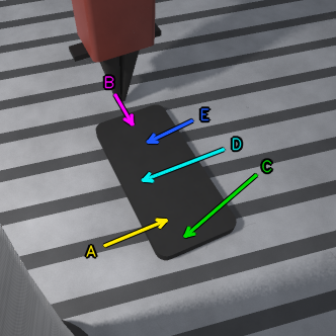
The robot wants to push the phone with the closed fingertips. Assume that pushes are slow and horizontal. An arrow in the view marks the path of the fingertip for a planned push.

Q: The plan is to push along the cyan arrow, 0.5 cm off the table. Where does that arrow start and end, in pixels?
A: From (223, 149) to (143, 180)

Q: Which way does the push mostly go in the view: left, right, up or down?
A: left

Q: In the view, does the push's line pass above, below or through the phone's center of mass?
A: Through it

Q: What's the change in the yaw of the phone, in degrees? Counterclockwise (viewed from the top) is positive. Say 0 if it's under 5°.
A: 0
